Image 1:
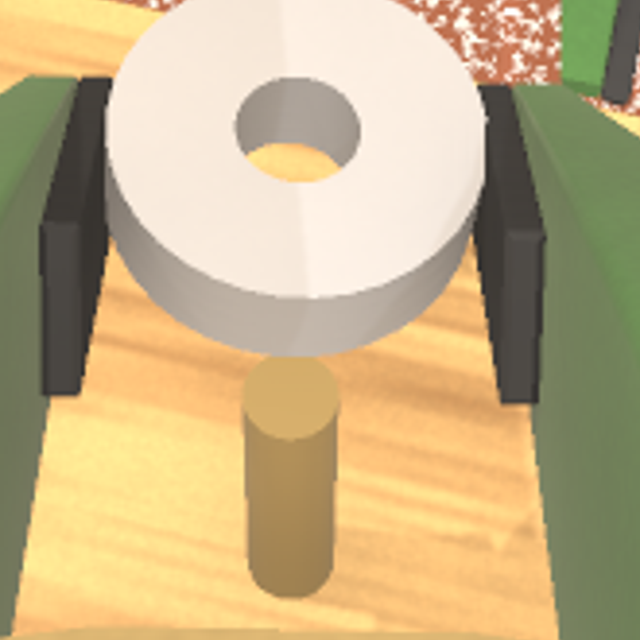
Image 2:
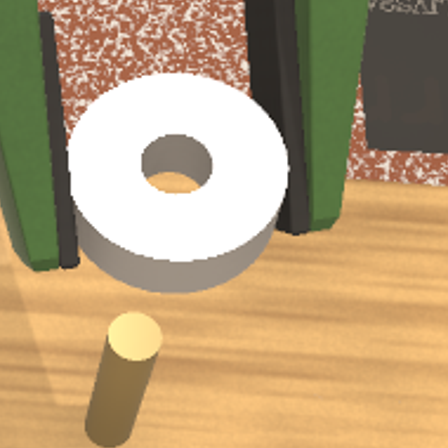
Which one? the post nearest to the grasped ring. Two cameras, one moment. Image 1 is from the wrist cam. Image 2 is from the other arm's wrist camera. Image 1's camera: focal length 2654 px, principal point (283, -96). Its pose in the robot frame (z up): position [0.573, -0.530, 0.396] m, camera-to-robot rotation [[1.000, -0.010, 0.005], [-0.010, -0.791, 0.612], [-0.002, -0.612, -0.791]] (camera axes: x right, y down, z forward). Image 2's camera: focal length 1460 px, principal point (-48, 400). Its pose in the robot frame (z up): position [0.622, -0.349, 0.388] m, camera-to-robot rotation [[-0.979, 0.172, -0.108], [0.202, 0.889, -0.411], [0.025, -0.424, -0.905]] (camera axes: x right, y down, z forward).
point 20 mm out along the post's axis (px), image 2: (157, 261)
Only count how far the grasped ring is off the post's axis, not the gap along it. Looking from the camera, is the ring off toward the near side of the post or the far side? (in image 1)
Near side
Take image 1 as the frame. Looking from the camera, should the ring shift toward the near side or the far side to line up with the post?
Far side
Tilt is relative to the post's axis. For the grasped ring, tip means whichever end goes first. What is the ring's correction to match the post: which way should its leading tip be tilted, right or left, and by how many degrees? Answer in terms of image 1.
Right, 4 degrees
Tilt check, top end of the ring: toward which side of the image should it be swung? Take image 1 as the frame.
Left
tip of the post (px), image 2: (135, 336)
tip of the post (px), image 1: (290, 395)
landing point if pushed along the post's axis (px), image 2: (133, 327)
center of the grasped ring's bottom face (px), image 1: (289, 194)
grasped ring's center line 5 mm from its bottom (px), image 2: (174, 178)
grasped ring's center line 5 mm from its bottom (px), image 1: (294, 154)
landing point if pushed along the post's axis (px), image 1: (289, 410)
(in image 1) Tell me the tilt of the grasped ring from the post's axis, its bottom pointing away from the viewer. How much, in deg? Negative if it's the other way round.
0
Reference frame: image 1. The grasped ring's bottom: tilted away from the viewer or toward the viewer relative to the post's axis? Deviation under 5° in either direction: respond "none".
none
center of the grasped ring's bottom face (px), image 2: (170, 201)
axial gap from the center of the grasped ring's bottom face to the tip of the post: 31.7 mm
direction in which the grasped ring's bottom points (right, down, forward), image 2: [0.05, 0.41, 0.91]
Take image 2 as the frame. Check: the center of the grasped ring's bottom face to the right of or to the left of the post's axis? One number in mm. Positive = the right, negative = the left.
-0.6
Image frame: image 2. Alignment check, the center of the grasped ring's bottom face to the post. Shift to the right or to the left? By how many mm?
0.6 mm right
